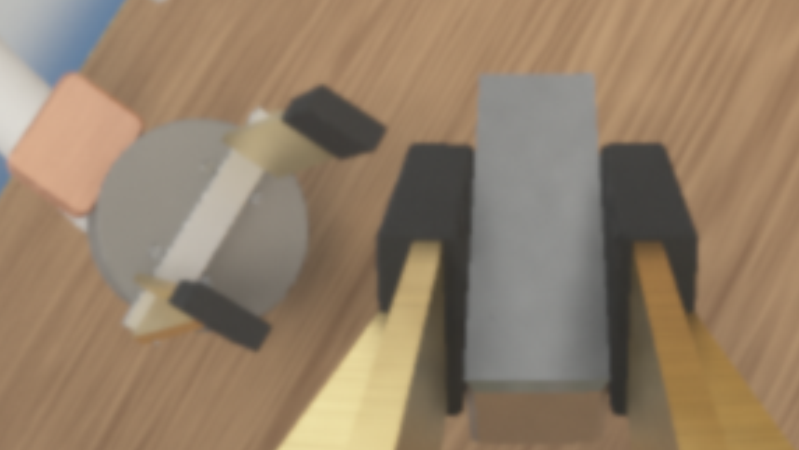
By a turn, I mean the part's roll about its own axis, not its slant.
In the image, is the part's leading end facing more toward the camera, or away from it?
Away

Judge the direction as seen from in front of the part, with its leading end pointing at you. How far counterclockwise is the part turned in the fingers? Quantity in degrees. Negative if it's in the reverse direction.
0.0
